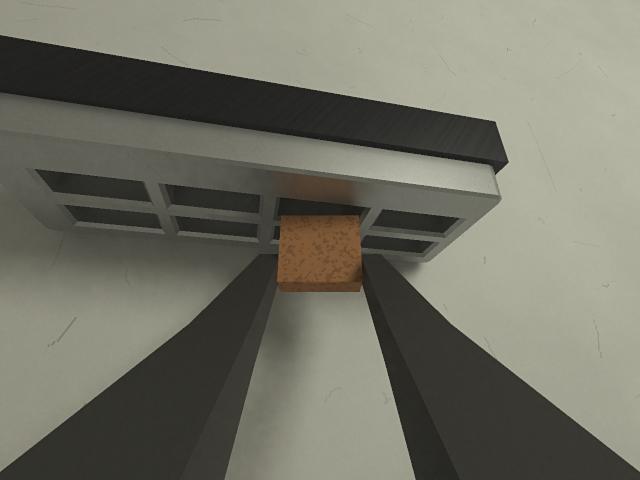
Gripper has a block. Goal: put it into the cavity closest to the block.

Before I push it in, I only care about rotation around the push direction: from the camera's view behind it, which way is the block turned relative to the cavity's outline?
Counterclockwise
